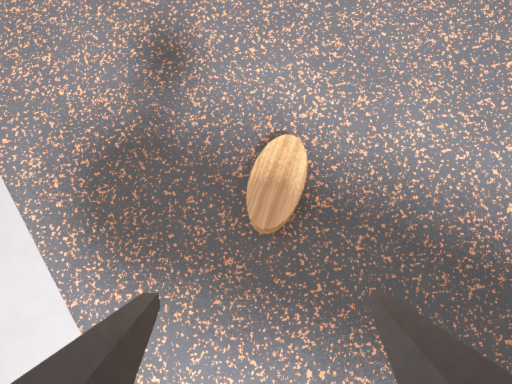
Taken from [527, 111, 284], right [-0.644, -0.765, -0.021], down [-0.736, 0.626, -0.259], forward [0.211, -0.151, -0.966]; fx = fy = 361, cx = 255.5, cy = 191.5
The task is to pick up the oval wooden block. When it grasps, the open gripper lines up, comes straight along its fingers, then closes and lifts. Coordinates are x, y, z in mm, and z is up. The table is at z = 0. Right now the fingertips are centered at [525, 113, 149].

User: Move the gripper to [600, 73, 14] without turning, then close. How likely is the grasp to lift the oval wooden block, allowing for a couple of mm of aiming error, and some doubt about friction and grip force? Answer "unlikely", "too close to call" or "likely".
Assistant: unlikely

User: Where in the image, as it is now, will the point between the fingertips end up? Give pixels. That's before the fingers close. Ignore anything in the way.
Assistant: [241, 182]

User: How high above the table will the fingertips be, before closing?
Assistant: 14 mm

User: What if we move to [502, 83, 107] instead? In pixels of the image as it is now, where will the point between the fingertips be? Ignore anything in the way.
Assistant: [343, 292]

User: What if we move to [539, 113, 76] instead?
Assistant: [246, 274]

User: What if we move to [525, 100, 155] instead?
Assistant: [293, 274]

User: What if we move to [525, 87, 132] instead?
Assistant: [312, 255]
